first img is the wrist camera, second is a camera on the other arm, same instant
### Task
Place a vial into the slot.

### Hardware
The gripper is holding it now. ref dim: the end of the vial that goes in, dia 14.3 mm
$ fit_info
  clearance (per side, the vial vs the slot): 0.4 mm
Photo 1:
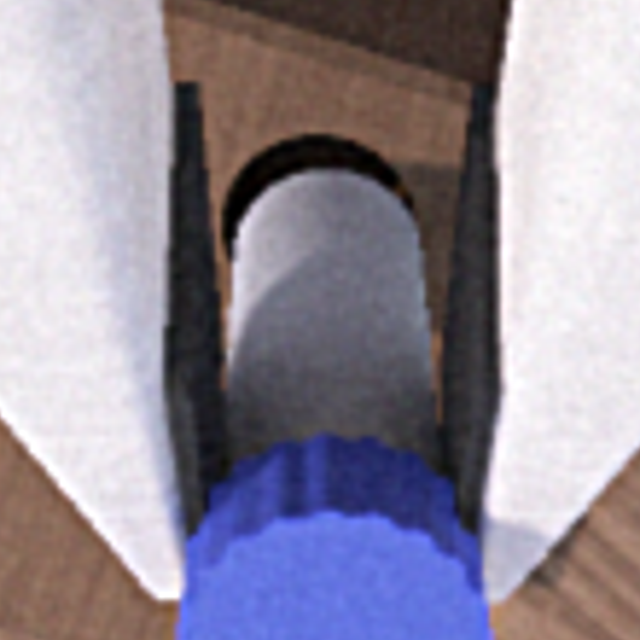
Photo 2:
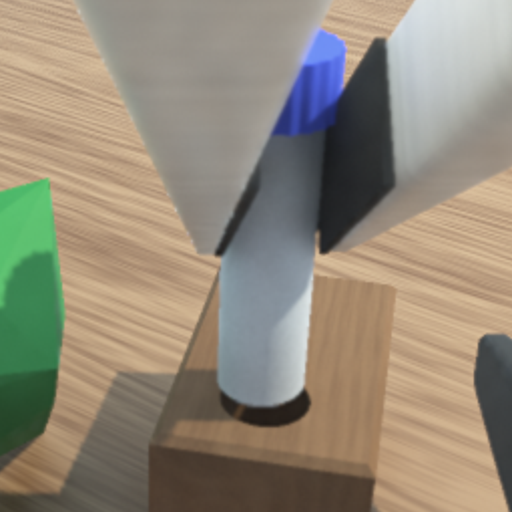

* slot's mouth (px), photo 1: (318, 226)
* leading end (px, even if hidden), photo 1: (327, 252)
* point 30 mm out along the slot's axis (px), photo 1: (313, 399)
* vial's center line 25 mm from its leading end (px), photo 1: (330, 398)
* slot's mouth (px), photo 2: (265, 399)
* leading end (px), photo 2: (260, 384)
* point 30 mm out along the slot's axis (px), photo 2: (277, 238)
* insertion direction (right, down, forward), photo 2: [-0.05, 0.81, 0.58]
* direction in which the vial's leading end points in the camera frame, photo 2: [-0.03, 0.82, 0.58]
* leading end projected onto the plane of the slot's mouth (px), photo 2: (259, 394)
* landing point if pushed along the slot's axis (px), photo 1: (327, 241)

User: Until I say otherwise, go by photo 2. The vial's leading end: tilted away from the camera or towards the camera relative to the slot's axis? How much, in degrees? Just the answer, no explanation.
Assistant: 0°

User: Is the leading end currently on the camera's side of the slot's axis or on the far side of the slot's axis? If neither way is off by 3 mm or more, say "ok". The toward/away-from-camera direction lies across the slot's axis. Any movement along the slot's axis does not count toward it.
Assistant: ok

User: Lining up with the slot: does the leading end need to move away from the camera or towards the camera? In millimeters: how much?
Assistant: 1 mm towards

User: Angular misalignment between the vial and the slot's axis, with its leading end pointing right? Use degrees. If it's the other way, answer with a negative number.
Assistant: 1
